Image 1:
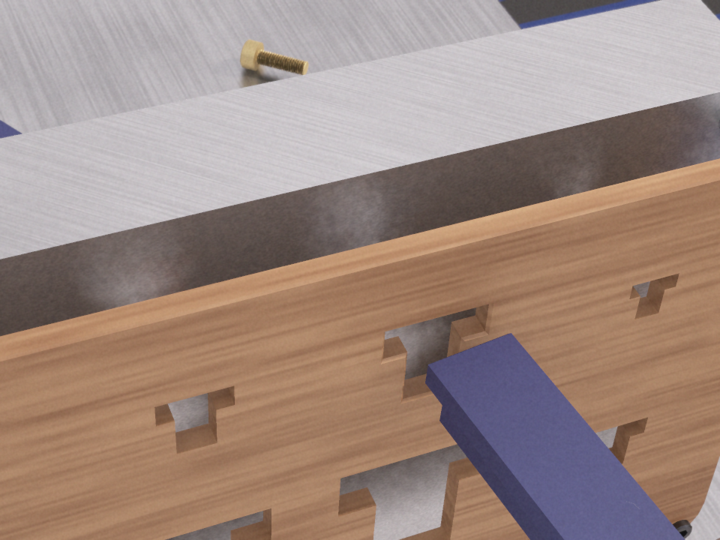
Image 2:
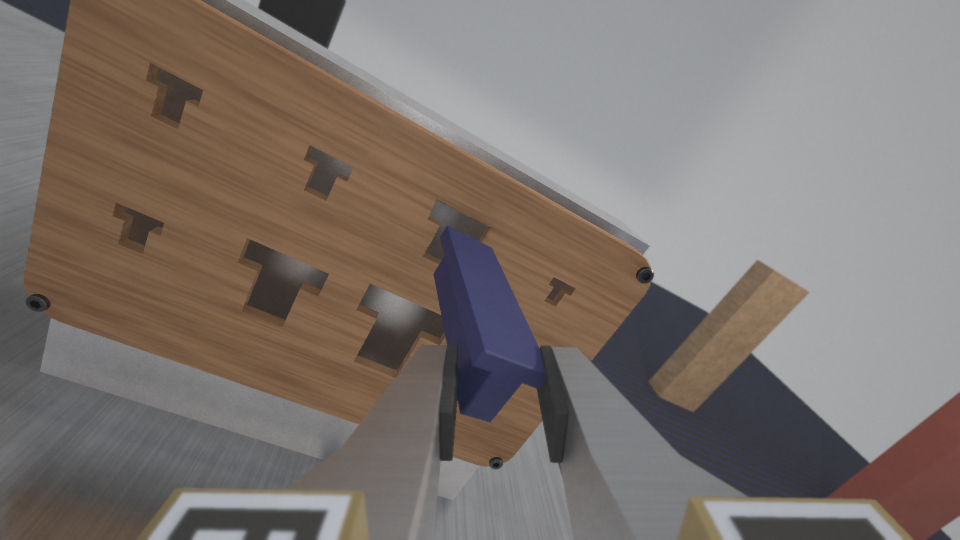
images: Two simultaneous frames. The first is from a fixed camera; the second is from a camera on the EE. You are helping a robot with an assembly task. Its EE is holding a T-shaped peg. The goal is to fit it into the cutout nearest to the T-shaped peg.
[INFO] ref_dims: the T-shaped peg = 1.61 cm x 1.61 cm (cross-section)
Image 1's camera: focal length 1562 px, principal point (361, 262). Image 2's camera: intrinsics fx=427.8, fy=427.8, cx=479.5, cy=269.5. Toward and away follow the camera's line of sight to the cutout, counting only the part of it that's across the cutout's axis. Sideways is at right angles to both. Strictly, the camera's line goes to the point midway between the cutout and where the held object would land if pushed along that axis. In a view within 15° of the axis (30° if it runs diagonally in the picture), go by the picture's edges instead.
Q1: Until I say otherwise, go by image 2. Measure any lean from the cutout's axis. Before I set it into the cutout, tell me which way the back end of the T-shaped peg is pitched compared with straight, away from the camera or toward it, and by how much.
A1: Away from the camera by 5°

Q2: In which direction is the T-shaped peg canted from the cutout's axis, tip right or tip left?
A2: left

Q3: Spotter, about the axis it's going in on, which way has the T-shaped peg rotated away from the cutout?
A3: Clockwise

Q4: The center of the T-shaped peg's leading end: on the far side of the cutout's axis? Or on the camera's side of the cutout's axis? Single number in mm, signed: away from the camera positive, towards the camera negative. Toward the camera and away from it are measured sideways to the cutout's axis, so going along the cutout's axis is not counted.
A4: +4.3

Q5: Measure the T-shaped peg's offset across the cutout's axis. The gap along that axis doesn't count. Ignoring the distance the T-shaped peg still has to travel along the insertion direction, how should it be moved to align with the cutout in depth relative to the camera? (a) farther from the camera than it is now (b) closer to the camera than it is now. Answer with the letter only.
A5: b
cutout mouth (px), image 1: (434, 357)
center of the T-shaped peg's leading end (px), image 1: (462, 380)
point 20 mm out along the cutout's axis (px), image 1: (486, 447)
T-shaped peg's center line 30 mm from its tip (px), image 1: (567, 512)
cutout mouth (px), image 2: (450, 239)
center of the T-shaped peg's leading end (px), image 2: (456, 257)
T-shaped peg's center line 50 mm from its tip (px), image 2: (490, 369)
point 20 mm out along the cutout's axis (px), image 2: (451, 267)
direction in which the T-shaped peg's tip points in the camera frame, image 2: [-0.19, -0.49, 0.85]
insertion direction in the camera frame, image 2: [-0.08, -0.43, 0.90]
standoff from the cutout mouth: 3.9 mm
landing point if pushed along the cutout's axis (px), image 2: (456, 252)
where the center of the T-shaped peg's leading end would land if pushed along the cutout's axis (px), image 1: (452, 363)

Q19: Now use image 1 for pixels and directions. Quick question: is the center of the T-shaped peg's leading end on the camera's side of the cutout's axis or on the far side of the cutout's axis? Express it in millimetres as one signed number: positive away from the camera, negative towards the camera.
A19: +4.0

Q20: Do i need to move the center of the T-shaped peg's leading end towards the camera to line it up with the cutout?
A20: yes
